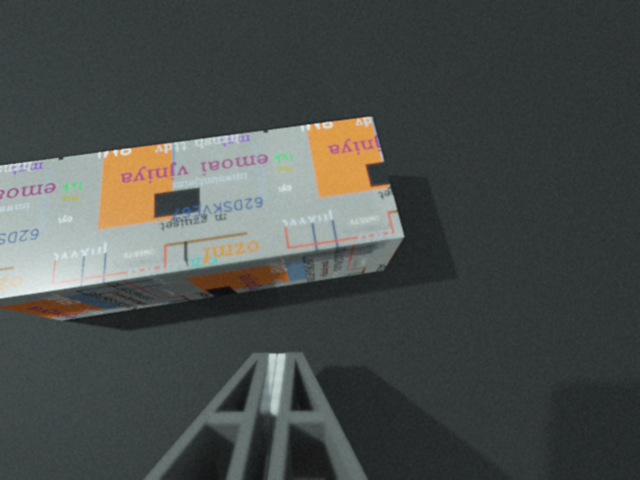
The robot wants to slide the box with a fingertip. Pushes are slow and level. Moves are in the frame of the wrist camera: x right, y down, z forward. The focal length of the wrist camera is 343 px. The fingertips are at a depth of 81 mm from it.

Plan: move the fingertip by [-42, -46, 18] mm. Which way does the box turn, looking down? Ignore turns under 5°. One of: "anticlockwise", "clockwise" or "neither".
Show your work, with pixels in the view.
The push goes from [279, 374] to [140, 191].
In the view, it goes mostly up.
The center of mass is at [209, 223]. Projected to the push's height, it's at [207, 219].
The push's line passes left of the center of mass.
Pushing up, left of the center of mass, turns it clockwise.
Answer: clockwise
